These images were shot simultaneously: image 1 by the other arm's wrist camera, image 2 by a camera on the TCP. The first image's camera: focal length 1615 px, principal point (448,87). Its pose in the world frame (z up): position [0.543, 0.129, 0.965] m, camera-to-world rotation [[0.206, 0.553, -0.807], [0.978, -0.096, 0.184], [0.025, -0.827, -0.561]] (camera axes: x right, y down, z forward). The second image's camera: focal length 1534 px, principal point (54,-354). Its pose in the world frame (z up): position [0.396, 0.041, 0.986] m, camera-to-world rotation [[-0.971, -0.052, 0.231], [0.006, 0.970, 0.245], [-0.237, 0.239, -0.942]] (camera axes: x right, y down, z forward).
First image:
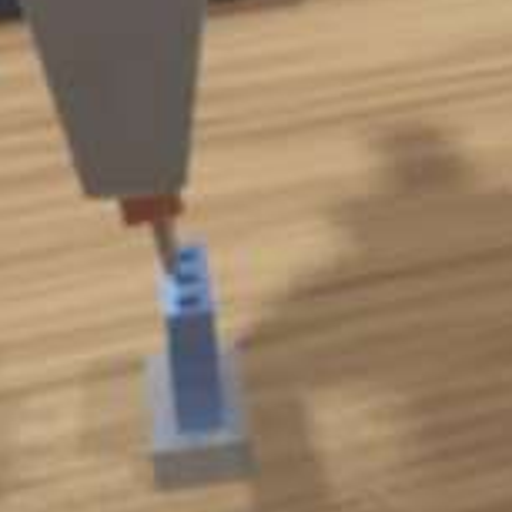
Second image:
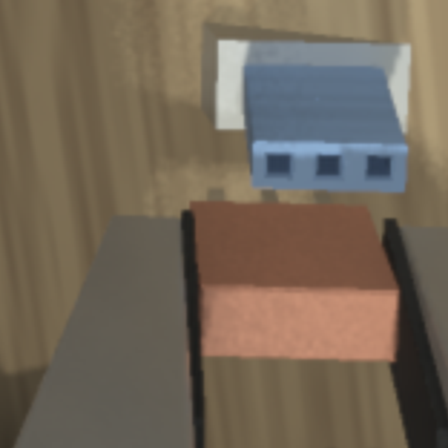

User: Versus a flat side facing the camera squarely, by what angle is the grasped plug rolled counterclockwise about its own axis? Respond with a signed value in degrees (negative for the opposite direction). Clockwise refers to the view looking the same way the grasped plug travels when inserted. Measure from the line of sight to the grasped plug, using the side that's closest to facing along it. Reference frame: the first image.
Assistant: -5
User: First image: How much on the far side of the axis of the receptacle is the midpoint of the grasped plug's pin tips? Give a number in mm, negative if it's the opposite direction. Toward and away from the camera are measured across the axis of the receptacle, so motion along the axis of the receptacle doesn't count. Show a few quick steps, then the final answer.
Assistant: The first image: tip at (170,249), receptacle at (185,277)
The second image: tip at (268,196), receptacle at (329,166)
Let g be the gap along the axis, d the offset away from the first image's camera, and s the offset to the right in the first image
s ≈ -1.3 mm
In the first image it looks 3.1 mm out along the axis: 0.87 g + 0.5 d = 3.1
In the second image it looks -6.4 mm across the axis (right is positive): 0.97 d - 0.23 s = -6.4
Solving: g = 7.5 mm, d = -6.9 mm
Answer: -6.9
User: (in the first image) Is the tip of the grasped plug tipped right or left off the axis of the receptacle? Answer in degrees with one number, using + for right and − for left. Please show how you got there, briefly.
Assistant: Tip at (170,249)
10 mm back along its center line: (147,167)
If it were straight, that would be at (162,166)
The difference has a component of 15.3 px left
At about 9.73 px/mm, that's 15.3 / 9.73 = 1.6 mm
Its rear end leans asin(1.6 / 10) = 9° that way, so its tip points right
Answer: 9
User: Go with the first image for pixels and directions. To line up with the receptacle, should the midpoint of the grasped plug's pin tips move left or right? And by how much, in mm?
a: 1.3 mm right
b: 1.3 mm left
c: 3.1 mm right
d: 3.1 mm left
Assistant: a
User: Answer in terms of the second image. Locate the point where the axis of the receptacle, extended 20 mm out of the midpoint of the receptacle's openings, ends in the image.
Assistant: (355,294)
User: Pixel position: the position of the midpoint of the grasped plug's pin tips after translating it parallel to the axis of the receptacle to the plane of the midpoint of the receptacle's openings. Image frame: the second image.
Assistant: (262,153)
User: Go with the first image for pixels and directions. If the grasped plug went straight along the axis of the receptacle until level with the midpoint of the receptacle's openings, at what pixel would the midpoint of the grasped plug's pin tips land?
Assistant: (176,309)
